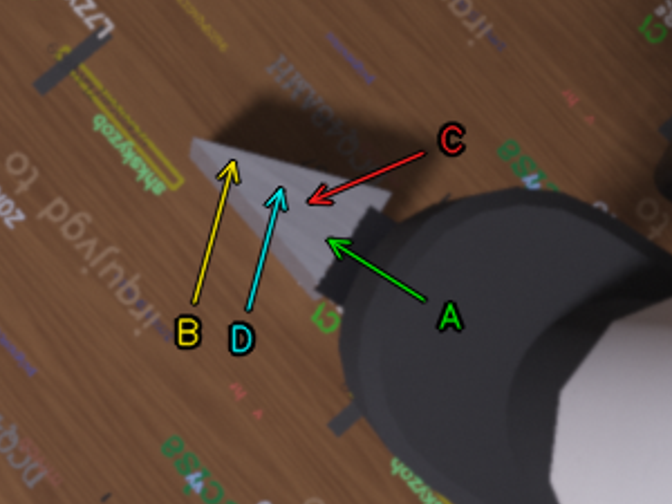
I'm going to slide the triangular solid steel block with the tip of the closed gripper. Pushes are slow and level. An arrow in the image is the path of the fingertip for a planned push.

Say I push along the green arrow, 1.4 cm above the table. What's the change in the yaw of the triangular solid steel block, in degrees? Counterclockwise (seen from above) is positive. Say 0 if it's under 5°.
0
